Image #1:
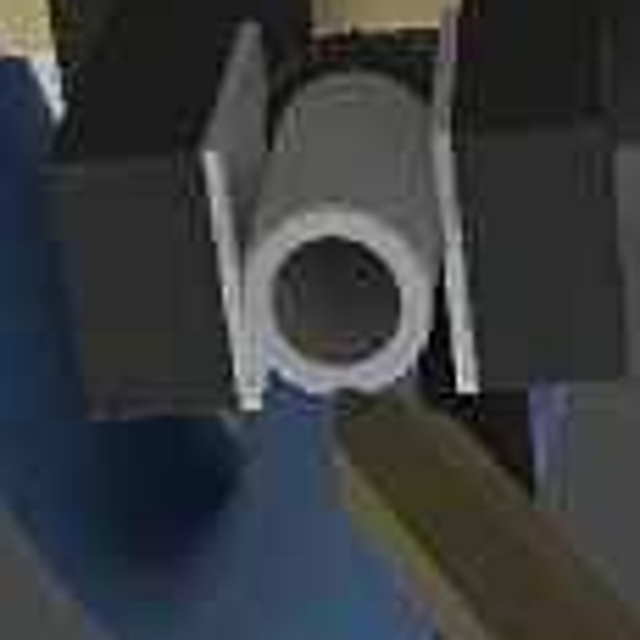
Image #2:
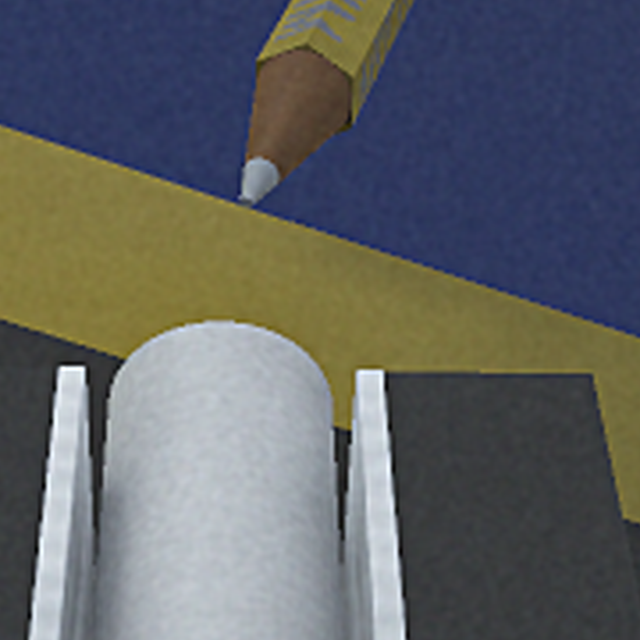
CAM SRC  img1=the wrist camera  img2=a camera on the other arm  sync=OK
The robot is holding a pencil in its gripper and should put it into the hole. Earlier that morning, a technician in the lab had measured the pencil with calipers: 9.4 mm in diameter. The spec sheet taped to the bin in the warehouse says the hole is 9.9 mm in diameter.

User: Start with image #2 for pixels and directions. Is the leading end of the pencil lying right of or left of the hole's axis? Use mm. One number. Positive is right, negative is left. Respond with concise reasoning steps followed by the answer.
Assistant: Leading end at (246, 203), hole at (220, 406)
Gap along the axis ≈ 25.5 mm
Pushed straight in, it lands at (246, 425)
Its miss has a component of 26.6 px right
Scale that way ≈ 15.38 px/mm
Offset = 26.6 / 15.38 = 1.7 mm
Final answer: 1.7
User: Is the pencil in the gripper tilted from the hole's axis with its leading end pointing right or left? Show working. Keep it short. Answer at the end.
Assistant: Leading end at (246, 203)
20 mm back along its center line: (315, 72)
If it were straight, that would be at (245, 65)
The difference has a component of 69.9 px right
At about 12.12 px/mm, that's 69.9 / 12.12 = 5.8 mm
Its back end leans asin(5.8 / 20) = 17° that way, so its leading end points left
Final answer: Left
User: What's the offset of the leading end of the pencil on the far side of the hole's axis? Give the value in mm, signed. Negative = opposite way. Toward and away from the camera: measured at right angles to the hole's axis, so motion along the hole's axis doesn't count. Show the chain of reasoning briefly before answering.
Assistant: Image #2: leading end at (246, 203), hole at (220, 406)
Image #1: leading end at (339, 391), hole at (335, 302)
Let g be the gap along the axis, d the offset away from image #2's camera, and s the offset to the right in image #2
s ≈ 1.7 mm
In image #2 it looks 15.3 mm out along the axis: 0.65 g - 0.76 d + 0.01 s = 15.3
In image #1 it looks 5.8 mm out along the axis: 0.3 g - 0.92 d - 0.26 s = 5.8
Solving: g = 25.2 mm, d = 1.4 mm
Final answer: 1.4
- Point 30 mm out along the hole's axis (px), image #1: (312, 439)
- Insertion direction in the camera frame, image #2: [-0.02, 0.68, -0.73]
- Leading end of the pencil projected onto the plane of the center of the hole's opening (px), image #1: (356, 278)
